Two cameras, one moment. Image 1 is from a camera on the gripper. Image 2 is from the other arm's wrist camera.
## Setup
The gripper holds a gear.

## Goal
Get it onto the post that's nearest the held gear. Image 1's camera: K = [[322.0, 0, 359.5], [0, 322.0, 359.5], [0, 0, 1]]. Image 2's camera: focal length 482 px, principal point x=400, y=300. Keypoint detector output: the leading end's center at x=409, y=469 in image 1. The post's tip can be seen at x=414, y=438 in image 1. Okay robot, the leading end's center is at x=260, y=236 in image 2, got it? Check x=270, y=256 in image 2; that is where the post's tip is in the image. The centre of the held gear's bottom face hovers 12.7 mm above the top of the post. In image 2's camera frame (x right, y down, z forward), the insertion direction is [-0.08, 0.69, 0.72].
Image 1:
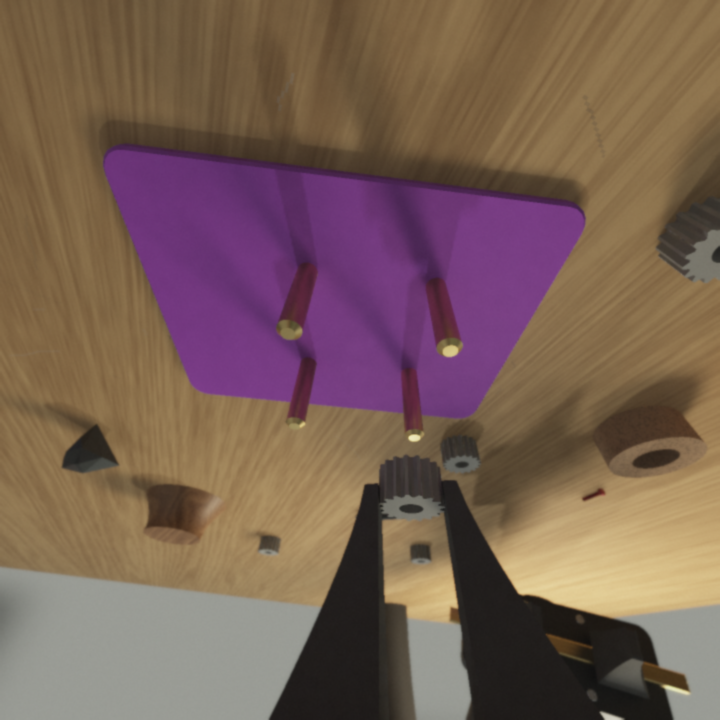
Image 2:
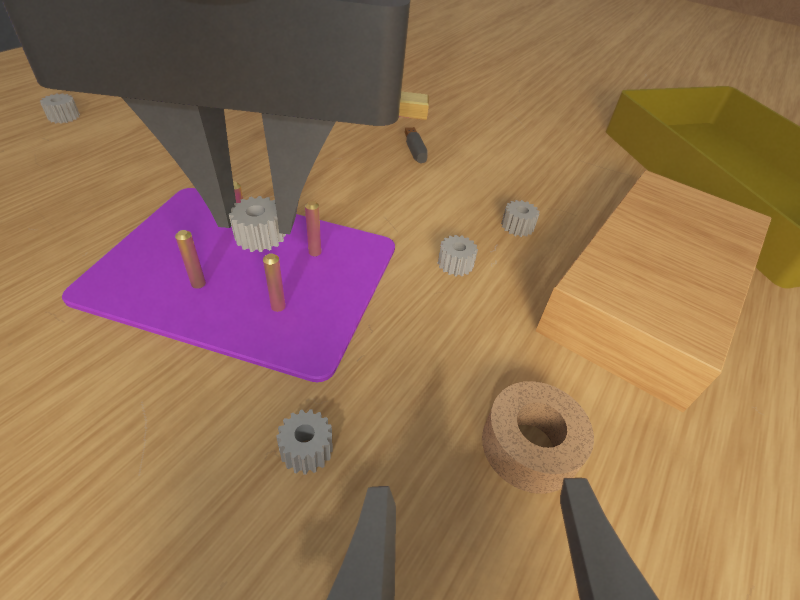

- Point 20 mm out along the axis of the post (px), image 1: x=418, y=488
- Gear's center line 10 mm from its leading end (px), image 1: x=410, y=497
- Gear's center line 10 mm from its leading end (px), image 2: x=256, y=218
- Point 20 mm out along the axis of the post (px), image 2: x=265, y=222
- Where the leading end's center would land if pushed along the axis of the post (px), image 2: x=264, y=257
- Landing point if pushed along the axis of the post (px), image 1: x=407, y=439

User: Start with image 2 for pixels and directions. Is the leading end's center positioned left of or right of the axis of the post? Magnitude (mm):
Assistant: Left, 3 mm
